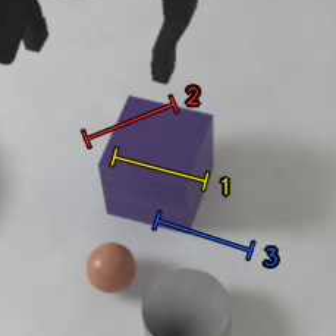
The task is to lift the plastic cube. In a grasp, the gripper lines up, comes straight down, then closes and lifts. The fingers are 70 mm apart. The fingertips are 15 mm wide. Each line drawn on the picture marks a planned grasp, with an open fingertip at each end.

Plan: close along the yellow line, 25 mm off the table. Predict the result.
It's held firmly, and lifts cleanly.
